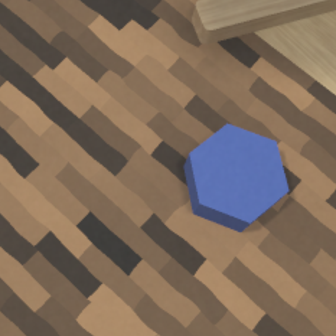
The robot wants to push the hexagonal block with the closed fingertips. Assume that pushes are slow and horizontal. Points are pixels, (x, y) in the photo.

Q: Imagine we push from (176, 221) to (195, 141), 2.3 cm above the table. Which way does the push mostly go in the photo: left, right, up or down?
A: up

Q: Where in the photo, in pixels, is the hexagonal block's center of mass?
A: (234, 178)

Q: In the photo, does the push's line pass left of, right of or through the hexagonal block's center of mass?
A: Left of it

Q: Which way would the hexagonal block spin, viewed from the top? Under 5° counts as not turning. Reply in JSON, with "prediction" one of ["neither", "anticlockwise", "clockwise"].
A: {"prediction": "clockwise"}
